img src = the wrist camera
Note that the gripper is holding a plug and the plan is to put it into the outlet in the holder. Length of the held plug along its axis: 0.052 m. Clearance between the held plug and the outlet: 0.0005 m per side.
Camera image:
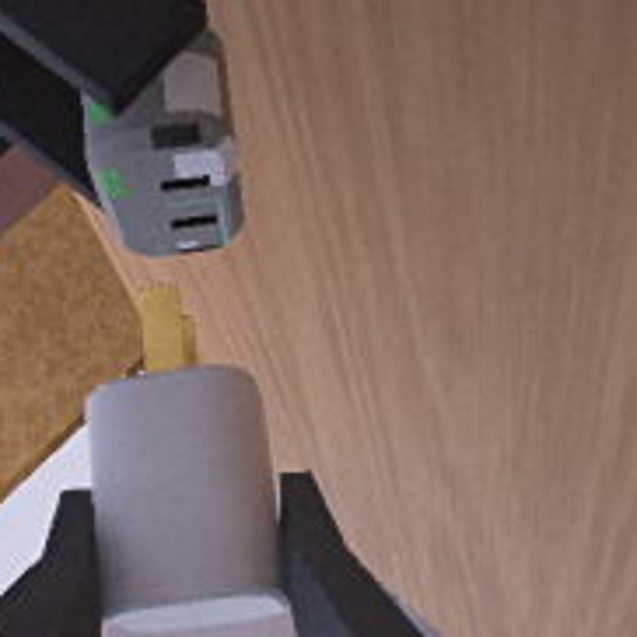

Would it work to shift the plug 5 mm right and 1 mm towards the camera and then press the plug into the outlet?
No. Turn the plug 4 degrees clockwise, as seen from its rear end. Then make that move, and push it straight in.

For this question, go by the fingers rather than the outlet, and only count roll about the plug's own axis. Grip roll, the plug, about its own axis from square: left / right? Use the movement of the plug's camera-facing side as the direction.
Left

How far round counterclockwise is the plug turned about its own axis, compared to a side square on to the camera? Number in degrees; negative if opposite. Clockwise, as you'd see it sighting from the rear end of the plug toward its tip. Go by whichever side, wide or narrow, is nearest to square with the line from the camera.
+9
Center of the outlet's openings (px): (190, 203)
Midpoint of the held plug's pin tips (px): (166, 303)
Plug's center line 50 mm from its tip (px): (197, 599)
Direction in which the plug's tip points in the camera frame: [-0.10, -0.96, 0.28]
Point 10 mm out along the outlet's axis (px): (195, 256)
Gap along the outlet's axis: 17 mm
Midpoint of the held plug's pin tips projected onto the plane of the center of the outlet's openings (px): (158, 210)
